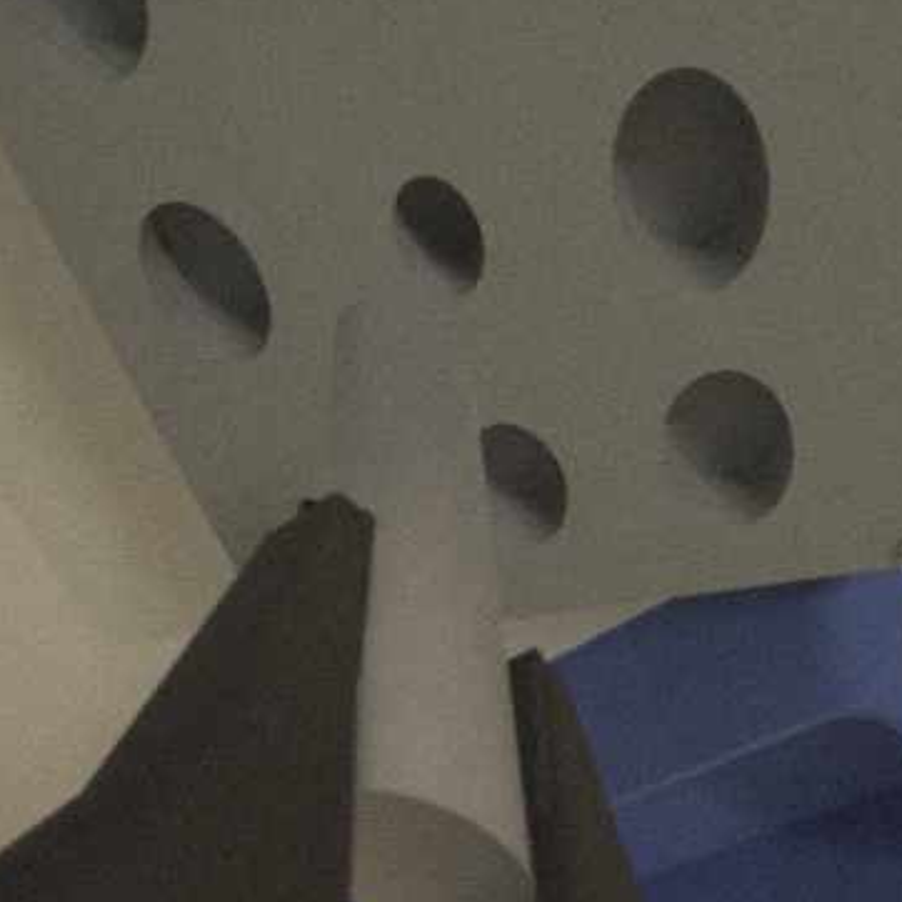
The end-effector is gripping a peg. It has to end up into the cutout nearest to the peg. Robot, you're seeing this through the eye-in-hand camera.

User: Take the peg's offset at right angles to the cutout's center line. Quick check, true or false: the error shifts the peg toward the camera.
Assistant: True
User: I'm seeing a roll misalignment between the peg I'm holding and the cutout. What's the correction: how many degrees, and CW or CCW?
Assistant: 26° CW
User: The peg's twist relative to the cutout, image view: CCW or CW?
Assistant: CCW
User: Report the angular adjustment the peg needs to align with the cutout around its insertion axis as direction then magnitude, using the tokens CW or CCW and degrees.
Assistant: CW 26
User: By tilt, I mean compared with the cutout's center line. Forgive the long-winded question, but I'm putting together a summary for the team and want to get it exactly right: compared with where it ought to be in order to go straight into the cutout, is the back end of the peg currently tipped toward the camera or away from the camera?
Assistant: Toward
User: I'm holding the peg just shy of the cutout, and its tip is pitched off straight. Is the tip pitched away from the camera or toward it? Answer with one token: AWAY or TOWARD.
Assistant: AWAY
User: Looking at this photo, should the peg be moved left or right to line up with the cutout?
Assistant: It should be moved right.
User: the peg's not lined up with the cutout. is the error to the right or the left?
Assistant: to the left
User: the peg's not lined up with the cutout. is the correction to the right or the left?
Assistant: to the right
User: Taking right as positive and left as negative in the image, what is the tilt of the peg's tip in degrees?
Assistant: -4°
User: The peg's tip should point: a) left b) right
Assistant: b
